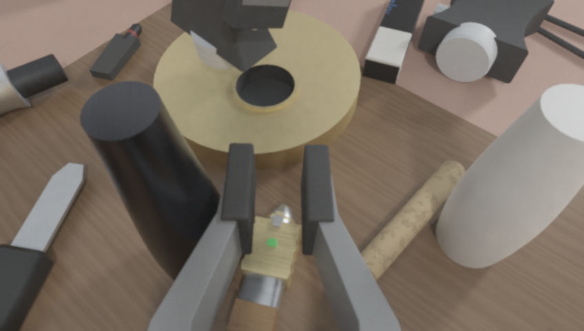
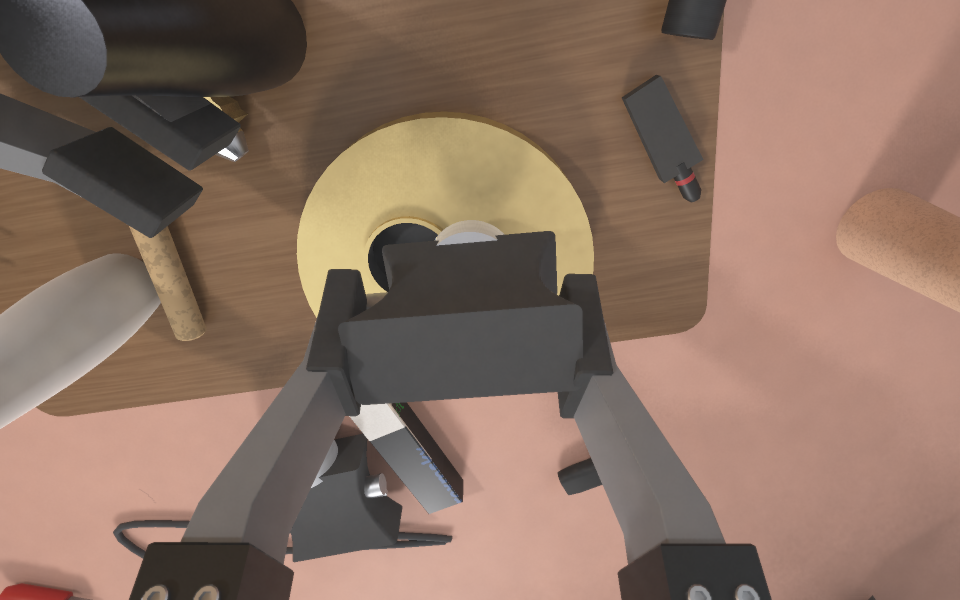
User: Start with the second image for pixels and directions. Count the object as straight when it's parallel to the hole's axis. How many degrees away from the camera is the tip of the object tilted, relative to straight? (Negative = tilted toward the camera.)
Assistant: 2°
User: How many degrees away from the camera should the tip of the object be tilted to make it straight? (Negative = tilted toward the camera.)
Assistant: -2°
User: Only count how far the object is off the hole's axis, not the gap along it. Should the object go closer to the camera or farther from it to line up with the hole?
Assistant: Farther
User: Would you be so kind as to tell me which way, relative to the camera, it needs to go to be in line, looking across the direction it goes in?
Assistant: Away from the camera
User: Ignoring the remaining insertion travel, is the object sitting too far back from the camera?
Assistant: No.
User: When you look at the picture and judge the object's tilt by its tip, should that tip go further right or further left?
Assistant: The tip should go further left.
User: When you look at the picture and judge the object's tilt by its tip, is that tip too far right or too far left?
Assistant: The tip is too far right.
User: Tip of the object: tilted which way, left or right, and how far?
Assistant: 2° to the right
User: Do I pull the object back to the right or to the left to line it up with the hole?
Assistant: left
